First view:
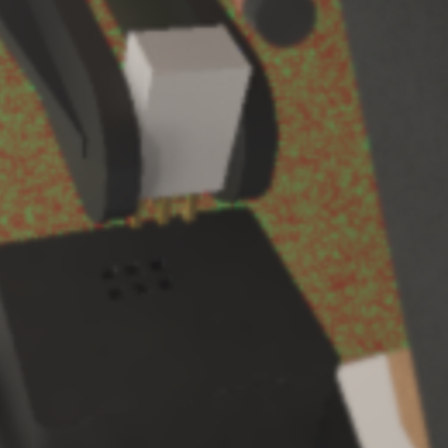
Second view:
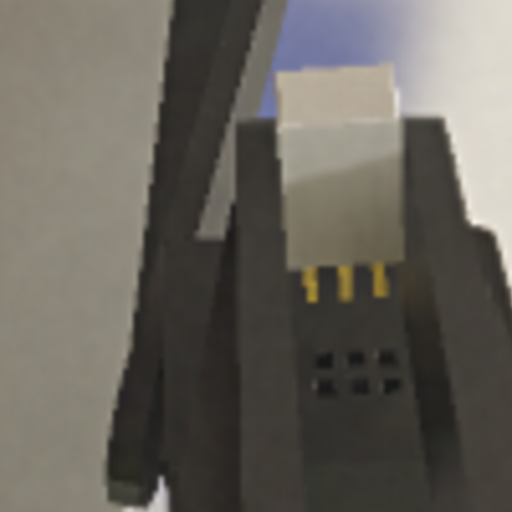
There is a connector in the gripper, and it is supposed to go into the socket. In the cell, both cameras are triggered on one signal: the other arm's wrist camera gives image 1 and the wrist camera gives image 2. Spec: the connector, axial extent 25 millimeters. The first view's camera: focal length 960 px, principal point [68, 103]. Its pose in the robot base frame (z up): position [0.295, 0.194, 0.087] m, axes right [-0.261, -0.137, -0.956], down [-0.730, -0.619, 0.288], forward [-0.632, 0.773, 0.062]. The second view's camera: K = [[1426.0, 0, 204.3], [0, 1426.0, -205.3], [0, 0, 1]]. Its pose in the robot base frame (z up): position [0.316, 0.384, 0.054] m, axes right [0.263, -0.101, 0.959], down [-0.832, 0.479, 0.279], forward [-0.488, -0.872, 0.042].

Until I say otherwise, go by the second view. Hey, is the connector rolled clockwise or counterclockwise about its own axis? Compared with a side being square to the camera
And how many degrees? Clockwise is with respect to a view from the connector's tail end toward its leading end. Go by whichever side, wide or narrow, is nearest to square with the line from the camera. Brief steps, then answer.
Across its leading end, its midline runs from [305, 284] to [383, 279]
Square to the camera, that would run from [305, 282] to [383, 281]
So it's rolled about 3° counterclockwise
Answer: 3° counterclockwise

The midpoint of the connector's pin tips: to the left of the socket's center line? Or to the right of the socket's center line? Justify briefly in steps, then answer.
Leading end at [344, 281], socket at [357, 372]
Gap along the axis ≈ 12.9 mm
Pushed straight in, it lands at [343, 364]
Its miss has a component of 13.5 px left
Scale that way ≈ 9.32 px/mm
Offset = 13.5 / 9.32 = 1.4 mm
Answer: left

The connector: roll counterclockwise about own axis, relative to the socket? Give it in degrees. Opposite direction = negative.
-1

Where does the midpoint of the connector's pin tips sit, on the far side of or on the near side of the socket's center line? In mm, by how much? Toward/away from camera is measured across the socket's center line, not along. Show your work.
The second view: leading end at [344, 281], socket at [357, 372]
The first view: leading end at [158, 211], socket at [137, 278]
Let g be the gap along the axis, d the offset away from the second view's camera, and s the offset to the right in the second view
s ≈ -1.5 mm
In the second view it looks 8.6 mm out along the axis: 0.62 g + 0.79 d + 0.01 s = 8.6
In the first view it looks 8.6 mm out along the axis: 0.68 g - 0.7 d - 0.2 s = 8.6
Solving: g = 13.0 mm, d = 0.7 mm
Answer: 0.7 mm to the far side
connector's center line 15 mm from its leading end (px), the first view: [175, 119]
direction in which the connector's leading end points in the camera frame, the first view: [-0.08, 0.79, 0.61]
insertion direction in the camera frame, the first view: [-0.04, 0.80, 0.60]
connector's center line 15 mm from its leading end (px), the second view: [339, 173]
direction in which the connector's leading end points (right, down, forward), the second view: [0.08, 0.88, 0.48]
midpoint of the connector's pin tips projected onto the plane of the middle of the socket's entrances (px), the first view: [149, 282]

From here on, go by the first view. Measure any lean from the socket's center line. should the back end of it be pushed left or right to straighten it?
left

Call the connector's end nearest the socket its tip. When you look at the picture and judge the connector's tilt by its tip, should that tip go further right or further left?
The tip should go further right.
